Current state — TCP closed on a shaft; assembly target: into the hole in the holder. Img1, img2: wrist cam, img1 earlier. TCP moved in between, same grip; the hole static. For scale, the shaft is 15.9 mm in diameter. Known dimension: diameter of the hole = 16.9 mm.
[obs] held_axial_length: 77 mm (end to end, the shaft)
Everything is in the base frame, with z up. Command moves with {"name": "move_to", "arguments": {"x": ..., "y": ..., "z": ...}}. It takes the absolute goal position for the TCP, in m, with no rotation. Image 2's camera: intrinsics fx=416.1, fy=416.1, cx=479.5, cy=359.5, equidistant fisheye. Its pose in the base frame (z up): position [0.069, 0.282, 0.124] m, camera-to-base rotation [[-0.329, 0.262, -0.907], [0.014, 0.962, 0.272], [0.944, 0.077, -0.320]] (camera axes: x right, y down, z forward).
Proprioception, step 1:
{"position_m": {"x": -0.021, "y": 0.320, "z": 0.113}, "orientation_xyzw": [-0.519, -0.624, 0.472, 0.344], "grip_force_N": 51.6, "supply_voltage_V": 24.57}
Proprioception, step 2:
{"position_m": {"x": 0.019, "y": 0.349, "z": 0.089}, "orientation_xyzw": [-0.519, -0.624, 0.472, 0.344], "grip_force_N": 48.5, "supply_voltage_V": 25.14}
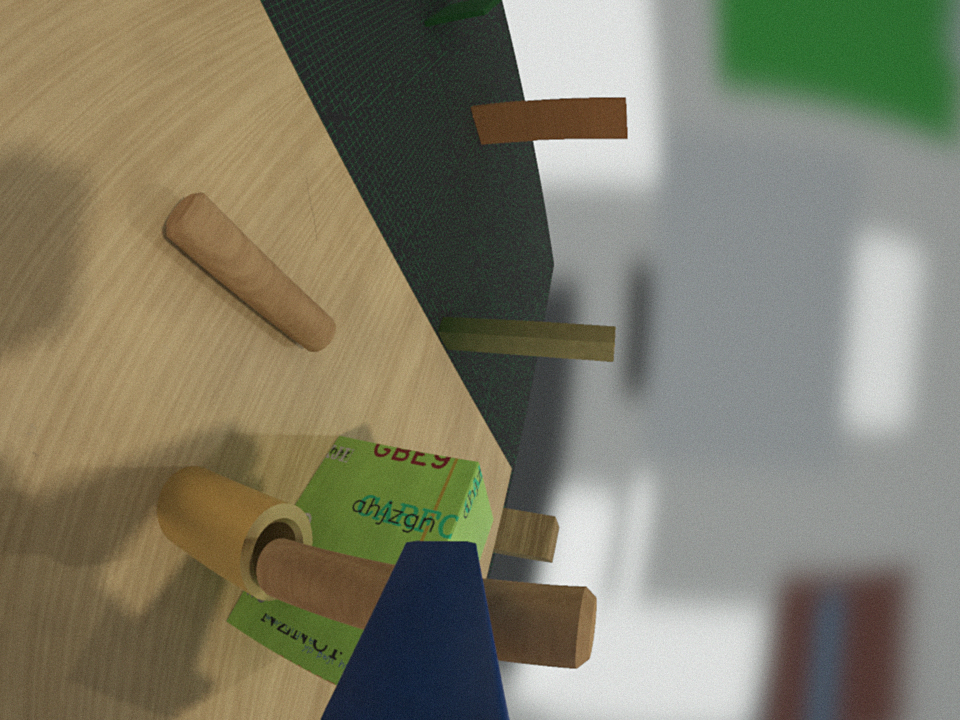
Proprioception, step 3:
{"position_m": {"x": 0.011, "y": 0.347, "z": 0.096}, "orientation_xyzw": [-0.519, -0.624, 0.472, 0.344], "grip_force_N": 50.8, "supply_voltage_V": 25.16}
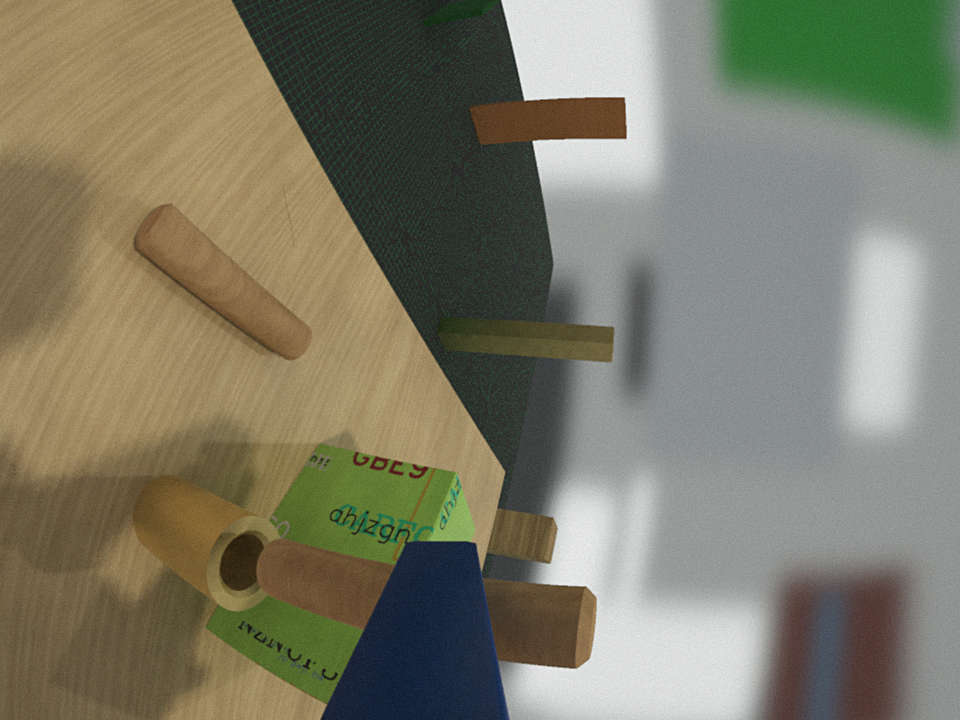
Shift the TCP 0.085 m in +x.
{"name": "move_to", "arguments": {"x": 0.096, "y": 0.347, "z": 0.096}}

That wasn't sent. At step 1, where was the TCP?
{"x": -0.021, "y": 0.320, "z": 0.113}
